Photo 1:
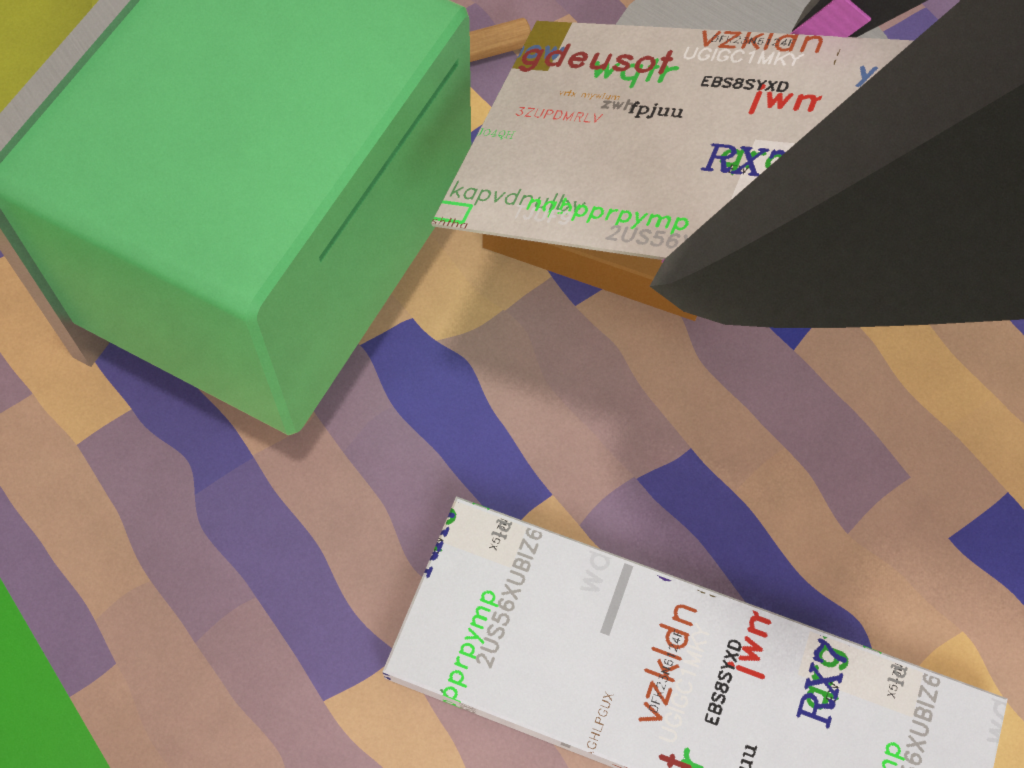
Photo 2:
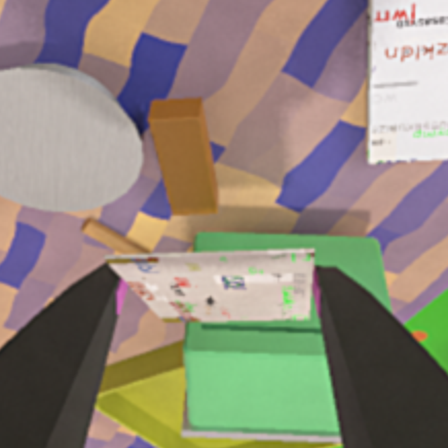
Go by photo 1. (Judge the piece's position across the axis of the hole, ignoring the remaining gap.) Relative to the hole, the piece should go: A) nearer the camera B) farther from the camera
A
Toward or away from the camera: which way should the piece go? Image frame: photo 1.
Toward the camera
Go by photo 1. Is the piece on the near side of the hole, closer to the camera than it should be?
No
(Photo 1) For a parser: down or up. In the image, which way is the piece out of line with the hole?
up
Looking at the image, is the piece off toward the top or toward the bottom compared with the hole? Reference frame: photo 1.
It's off toward the top of the image.
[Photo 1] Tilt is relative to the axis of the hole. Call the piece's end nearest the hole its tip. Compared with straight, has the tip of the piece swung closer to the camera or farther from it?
farther
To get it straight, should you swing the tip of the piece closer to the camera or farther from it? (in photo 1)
closer
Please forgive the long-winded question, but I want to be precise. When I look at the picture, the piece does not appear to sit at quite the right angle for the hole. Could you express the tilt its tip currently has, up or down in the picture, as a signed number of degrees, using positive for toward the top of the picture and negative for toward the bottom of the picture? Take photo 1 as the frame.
-15°
